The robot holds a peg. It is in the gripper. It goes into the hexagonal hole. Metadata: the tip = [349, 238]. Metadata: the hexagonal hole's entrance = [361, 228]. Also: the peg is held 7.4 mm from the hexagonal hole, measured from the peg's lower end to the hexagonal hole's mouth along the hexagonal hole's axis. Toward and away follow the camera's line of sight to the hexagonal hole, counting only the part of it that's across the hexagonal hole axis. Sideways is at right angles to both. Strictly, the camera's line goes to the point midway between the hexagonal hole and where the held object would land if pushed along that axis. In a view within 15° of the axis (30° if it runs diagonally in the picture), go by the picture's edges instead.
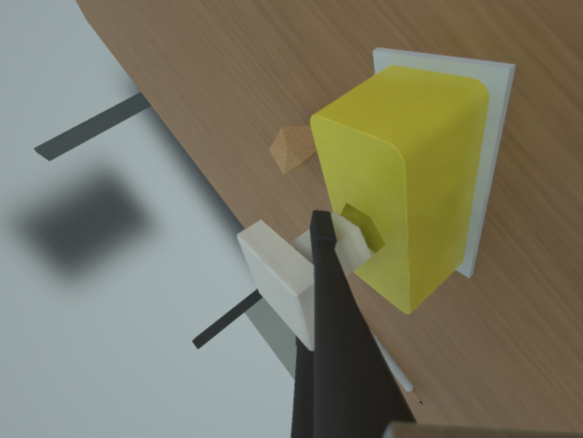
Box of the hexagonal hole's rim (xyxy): [340, 204, 384, 252]
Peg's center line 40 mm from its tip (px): [277, 291]
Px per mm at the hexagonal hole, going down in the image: 2.2
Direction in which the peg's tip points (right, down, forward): [0.78, -0.51, 0.36]
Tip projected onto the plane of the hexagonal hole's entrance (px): [361, 228]
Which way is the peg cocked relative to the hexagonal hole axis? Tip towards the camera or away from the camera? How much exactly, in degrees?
Away, 6 deg
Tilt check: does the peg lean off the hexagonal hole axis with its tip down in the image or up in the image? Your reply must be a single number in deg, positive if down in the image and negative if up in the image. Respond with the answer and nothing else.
3
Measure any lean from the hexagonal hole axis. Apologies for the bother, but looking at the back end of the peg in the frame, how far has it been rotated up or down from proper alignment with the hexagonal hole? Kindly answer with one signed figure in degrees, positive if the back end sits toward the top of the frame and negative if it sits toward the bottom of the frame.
+3°
